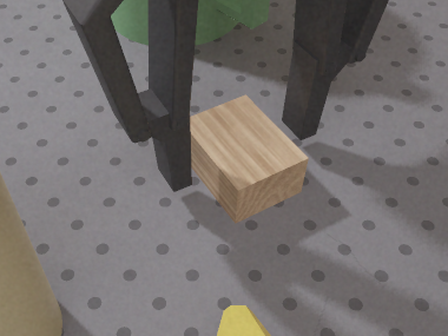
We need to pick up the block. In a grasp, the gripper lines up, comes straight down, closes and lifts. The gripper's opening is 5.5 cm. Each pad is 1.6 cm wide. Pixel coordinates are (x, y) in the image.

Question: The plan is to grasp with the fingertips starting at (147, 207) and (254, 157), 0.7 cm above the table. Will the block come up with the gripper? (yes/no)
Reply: no
